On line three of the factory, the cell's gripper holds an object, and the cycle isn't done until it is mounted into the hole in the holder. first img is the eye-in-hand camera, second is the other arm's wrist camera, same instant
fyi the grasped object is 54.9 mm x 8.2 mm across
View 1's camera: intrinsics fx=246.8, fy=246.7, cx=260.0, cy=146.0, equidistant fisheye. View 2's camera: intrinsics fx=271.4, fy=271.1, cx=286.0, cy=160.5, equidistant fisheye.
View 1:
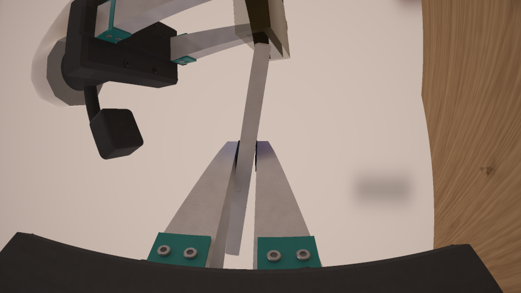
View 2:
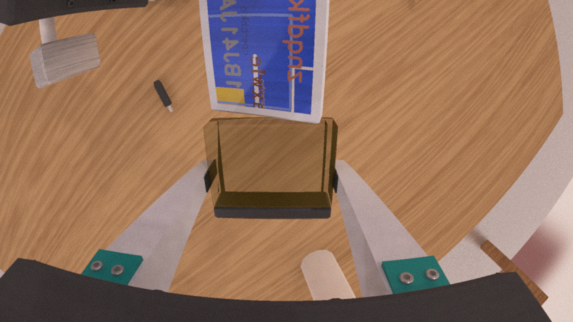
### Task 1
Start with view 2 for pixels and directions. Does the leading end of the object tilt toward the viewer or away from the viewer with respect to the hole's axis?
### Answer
Away
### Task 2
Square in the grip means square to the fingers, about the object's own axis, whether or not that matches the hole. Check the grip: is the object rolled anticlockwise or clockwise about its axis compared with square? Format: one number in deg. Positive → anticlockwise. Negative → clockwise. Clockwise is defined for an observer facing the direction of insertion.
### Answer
0.2
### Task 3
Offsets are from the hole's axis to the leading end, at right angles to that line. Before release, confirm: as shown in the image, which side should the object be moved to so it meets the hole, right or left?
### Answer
Right
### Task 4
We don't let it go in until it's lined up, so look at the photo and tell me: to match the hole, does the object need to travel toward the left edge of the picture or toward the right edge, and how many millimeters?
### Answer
Toward the right edge, 3 mm
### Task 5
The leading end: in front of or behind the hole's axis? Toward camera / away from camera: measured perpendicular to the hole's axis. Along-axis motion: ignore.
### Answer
In front
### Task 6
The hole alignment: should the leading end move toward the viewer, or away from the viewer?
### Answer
Away
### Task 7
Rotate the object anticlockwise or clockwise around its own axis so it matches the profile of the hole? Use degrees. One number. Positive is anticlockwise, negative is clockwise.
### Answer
15.3
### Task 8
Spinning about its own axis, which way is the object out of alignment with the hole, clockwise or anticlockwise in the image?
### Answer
It's out clockwise.
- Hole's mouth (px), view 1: [267, 47]
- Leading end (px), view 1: [263, 54]
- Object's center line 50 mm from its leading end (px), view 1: [250, 134]
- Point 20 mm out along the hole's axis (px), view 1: [270, 78]
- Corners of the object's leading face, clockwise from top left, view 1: [258, 42], [268, 44], [266, 62], [259, 61]
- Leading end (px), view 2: [264, 113]
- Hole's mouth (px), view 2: [270, 121]
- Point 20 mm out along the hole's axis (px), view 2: [269, 82]
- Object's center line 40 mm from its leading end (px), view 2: [262, 32]
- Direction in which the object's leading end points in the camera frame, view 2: [0.00, 0.79, 0.61]
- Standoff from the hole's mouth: 5 mm
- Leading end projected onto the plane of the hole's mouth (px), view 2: [265, 123]
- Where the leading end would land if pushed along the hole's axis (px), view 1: [262, 47]
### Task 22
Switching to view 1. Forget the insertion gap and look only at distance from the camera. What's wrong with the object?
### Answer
Too close to the camera.
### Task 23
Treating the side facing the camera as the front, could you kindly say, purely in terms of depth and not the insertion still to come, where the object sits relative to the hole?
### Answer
In front of it
